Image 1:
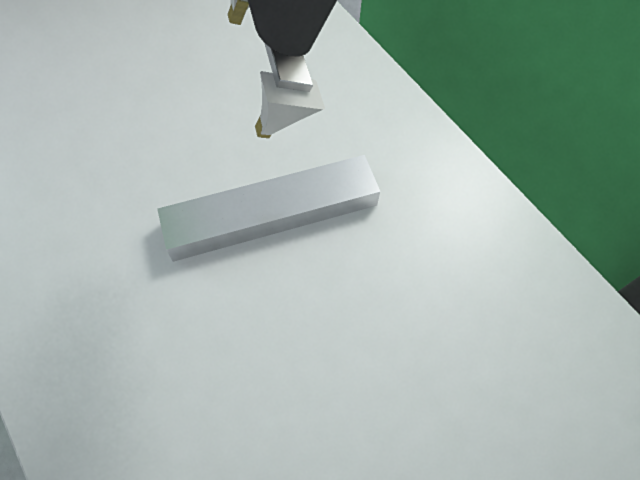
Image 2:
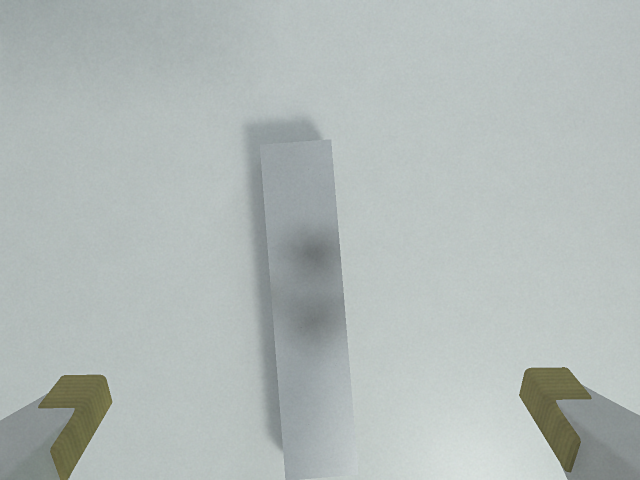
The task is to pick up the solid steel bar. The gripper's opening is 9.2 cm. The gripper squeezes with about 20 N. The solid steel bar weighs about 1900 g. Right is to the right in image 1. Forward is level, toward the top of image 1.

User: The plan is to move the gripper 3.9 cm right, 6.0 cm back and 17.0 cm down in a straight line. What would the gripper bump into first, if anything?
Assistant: The solid steel bar
